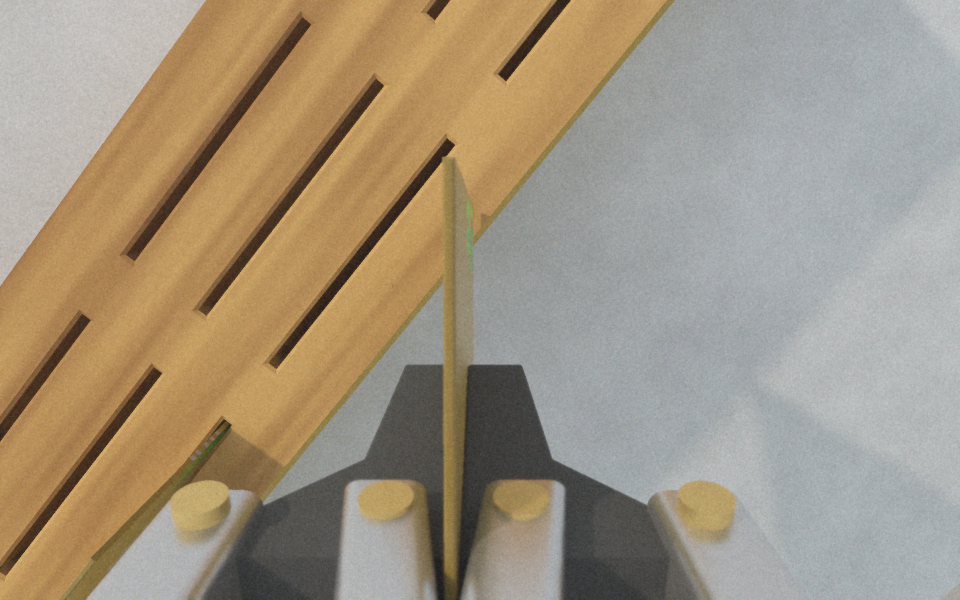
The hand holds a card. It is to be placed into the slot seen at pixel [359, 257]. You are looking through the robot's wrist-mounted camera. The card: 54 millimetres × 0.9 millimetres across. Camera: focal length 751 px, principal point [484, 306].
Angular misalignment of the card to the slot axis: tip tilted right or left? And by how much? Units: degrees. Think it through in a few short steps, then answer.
Tip at [471, 351]
50 mm back along its center line: [463, 415]
If it were straight, that would be at [468, 450]
The difference has a component of 4.7 px left
At about 8.26 px/mm, that's 4.7 / 8.26 = 0.6 mm
Its tail end leans asin(0.6 / 50) = 1° that way, so its tip points right
Final answer: right, 1°
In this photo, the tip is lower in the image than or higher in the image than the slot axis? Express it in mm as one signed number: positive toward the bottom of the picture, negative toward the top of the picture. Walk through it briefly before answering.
Tip at [471, 351], slot at [359, 257]
Gap along the axis ≈ 4.2 mm
Pushed straight in, it lands at [471, 346]
Its miss has a component of 89.6 px toward the bottom of the picture
Scale that way ≈ 5.18 px/mm
Offset = 89.6 / 5.18 = 17.3 mm
Final answer: 17.3
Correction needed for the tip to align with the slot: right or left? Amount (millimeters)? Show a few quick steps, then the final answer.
Tip at [471, 351], slot at [359, 257]
Gap along the axis ≈ 4.2 mm
Pushed straight in, it lands at [471, 346]
Its miss has a component of 110.7 px right
Scale that way ≈ 5.26 px/mm
Offset = 110.7 / 5.26 = 21.0 mm
Final answer: left, 21.0 mm
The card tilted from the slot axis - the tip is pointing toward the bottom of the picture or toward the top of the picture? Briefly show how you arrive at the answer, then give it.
Tip at [471, 351]
50 mm back along its center line: [463, 415]
If it were straight, that would be at [468, 450]
The difference has a component of 34.5 px toward the top of the picture
At about 7.87 px/mm, that's 34.5 / 7.87 = 4.4 mm
Its tail end leans asin(4.4 / 50) = 5° that way, so its tip points toward the bottom of the picture
Final answer: down
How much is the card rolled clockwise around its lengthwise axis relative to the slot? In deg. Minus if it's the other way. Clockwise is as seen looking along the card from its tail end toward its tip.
-39
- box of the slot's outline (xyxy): [268, 139, 454, 368]
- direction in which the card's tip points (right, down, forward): [0.00, -0.09, 1.00]
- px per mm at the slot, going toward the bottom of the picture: 5.3
